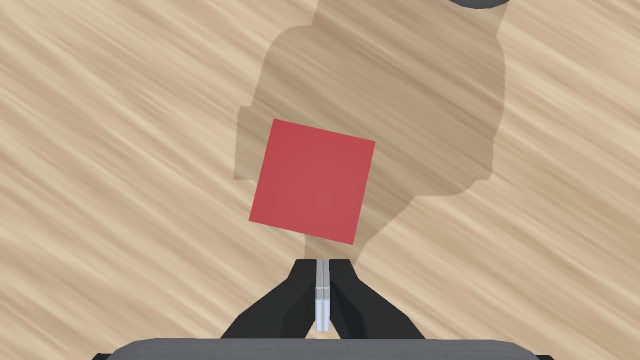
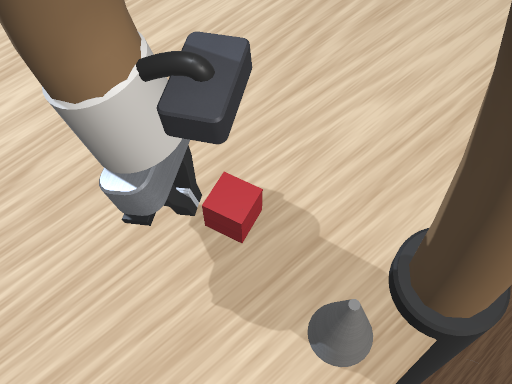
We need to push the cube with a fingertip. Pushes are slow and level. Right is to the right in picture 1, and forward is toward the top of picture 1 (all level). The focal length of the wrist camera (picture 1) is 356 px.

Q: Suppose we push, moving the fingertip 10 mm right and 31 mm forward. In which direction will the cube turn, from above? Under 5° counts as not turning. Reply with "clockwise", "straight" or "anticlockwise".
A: anticlockwise

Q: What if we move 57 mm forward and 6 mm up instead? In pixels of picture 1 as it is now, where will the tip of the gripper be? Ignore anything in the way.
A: [322, 133]
